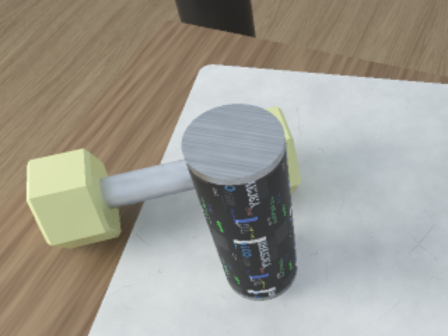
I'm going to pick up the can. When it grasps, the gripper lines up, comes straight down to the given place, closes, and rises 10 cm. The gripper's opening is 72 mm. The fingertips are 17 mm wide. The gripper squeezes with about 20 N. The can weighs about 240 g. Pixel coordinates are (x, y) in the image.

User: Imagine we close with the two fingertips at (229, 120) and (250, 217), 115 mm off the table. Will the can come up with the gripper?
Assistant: Yes.
